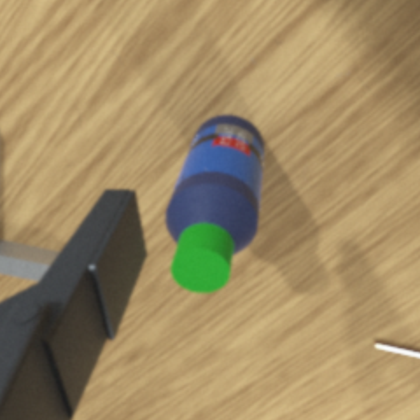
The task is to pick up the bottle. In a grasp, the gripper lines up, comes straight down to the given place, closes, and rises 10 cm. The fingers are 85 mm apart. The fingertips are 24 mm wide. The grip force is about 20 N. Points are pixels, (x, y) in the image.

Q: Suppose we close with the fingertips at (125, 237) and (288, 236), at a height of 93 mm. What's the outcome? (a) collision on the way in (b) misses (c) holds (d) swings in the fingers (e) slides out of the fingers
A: c
